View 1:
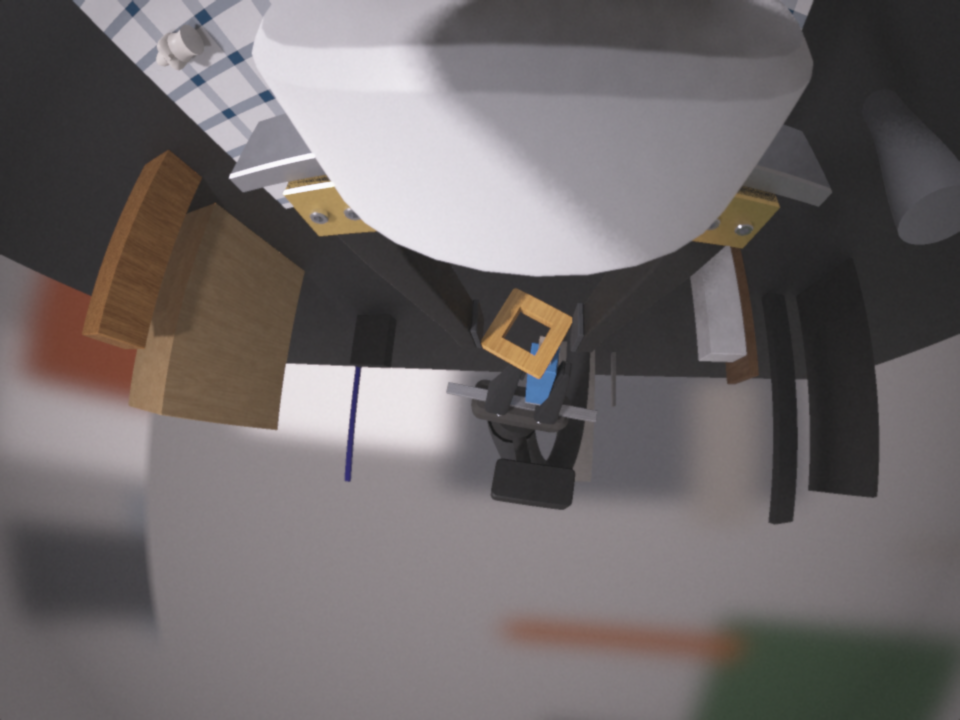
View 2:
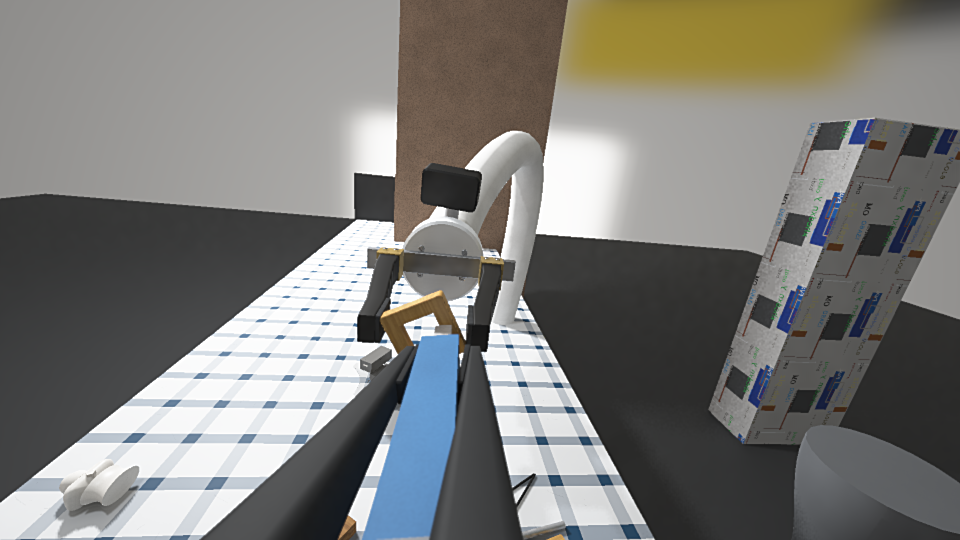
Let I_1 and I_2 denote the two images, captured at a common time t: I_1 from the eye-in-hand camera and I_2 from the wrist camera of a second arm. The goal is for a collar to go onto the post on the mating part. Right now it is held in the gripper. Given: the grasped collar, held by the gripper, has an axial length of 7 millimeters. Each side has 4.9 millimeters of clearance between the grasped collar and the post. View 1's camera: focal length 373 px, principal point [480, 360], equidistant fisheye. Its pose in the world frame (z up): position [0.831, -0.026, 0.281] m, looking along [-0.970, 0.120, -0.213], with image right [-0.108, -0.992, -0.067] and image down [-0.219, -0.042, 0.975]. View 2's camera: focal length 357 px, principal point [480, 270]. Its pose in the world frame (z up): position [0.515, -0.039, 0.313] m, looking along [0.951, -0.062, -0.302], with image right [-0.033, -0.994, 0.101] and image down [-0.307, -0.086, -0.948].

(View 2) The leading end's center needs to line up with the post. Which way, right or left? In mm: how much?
8.8 mm right
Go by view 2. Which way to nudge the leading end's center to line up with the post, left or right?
Right
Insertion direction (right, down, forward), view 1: [0.10, 0.31, 0.95]
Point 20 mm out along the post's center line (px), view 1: [549, 328]
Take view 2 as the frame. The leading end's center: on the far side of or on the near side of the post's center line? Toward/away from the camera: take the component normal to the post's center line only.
Far side
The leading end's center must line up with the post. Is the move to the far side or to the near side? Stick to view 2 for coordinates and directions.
Near side
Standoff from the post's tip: 2.6 mm
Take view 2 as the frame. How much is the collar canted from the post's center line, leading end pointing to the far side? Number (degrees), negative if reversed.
4
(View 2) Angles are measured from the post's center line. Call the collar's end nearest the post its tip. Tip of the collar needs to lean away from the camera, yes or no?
No
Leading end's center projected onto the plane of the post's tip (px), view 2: [423, 337]
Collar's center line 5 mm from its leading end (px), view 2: [424, 330]
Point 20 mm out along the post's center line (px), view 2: [446, 317]
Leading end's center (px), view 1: [527, 335]
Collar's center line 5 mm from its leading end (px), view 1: [527, 331]
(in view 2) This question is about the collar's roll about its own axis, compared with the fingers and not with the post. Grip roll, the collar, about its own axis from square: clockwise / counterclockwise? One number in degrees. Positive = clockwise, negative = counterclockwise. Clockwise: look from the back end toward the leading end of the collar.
28
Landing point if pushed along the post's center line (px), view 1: [527, 337]
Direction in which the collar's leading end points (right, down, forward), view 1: [0.10, 0.24, 0.96]
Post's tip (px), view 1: [546, 344]
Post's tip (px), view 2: [443, 332]
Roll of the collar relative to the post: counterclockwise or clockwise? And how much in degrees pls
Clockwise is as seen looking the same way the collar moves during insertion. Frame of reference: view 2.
20° clockwise
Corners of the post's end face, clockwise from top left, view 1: [540, 336], [555, 338], [553, 353], [537, 350]
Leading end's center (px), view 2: [423, 335]
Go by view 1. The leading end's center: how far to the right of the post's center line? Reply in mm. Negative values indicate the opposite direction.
-9.6
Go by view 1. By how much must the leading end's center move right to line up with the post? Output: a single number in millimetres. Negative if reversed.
9.6
